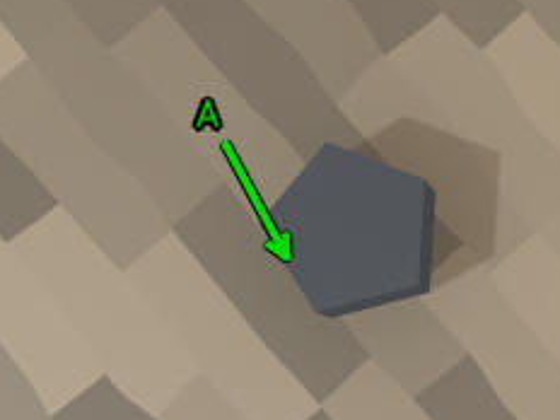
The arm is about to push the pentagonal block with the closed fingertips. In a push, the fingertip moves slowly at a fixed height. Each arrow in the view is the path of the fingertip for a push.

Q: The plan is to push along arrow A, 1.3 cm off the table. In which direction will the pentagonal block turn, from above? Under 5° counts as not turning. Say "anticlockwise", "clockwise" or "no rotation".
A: anticlockwise
